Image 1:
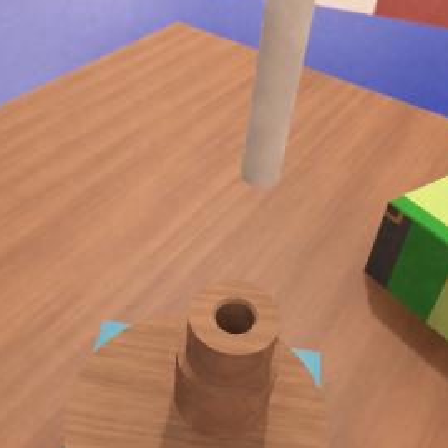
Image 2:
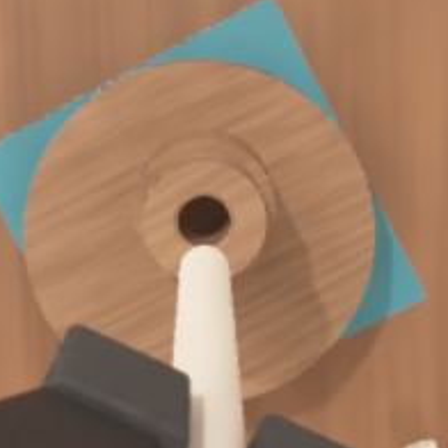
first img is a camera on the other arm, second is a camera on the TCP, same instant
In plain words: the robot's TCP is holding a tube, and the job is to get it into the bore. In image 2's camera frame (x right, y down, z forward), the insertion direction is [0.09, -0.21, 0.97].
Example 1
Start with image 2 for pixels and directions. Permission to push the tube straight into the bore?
Yes. It's lined up and straight, so slide it straight in.
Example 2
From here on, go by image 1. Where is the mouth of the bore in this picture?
(235, 315)
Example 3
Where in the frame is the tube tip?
(259, 175)
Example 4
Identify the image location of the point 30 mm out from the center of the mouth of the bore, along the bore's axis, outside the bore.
(254, 207)
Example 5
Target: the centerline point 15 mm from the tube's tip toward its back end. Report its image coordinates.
(274, 92)
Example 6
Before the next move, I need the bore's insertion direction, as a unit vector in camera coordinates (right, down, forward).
[-0.10, 0.67, 0.74]
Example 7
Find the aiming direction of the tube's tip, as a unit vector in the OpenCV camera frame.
[-0.10, 0.67, 0.74]
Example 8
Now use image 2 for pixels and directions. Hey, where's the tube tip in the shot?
(204, 269)
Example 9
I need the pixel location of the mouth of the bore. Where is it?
(204, 222)
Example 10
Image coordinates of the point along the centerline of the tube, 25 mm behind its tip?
(204, 313)
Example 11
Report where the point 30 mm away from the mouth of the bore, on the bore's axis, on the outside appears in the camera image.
(204, 259)
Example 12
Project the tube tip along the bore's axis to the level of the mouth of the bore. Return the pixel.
(204, 222)
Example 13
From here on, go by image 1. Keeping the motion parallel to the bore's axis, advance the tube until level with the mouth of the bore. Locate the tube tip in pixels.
(235, 315)
